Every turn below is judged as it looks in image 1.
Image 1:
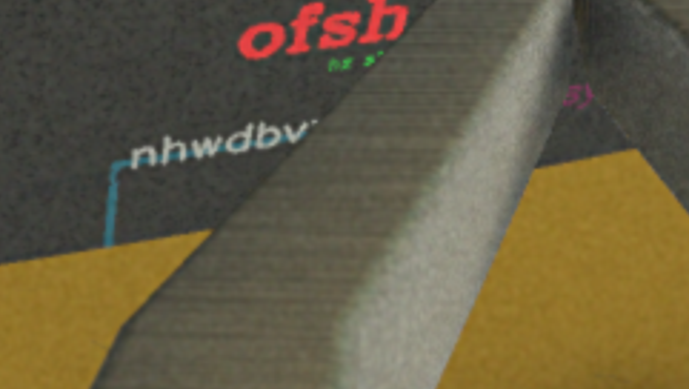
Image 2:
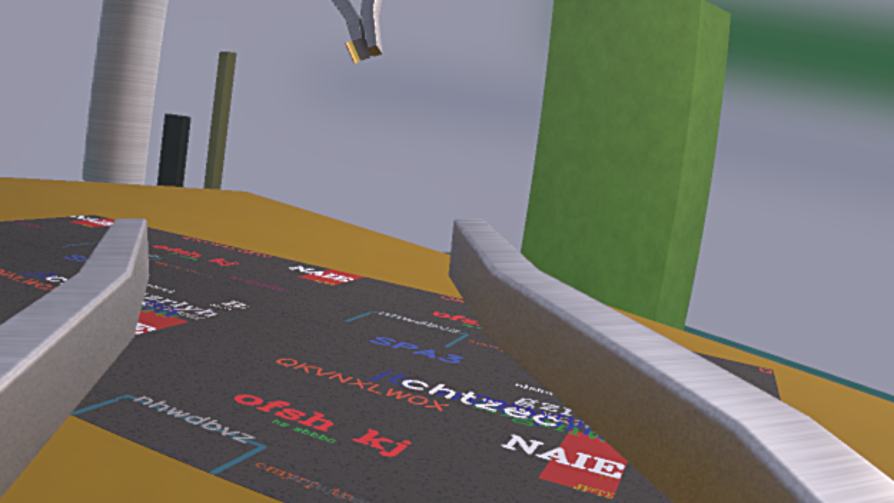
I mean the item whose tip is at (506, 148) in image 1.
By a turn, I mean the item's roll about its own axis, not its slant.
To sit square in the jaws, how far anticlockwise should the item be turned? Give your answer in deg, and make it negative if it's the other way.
6
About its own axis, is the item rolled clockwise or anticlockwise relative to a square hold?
clockwise
